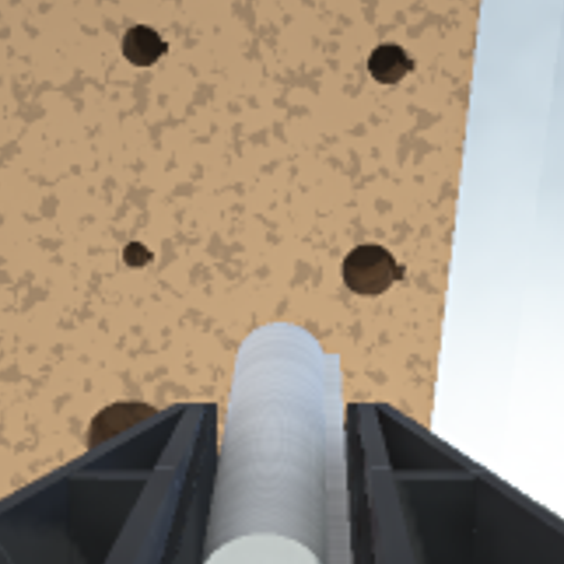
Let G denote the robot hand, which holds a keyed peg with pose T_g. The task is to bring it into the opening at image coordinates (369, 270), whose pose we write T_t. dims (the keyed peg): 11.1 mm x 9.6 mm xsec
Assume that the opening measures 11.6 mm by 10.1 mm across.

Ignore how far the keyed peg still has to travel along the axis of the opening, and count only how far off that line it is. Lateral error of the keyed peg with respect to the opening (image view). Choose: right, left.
Left
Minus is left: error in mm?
-15.7 mm
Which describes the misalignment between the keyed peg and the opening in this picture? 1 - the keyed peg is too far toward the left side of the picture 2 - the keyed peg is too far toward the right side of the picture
1
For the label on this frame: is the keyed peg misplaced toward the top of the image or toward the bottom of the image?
Top
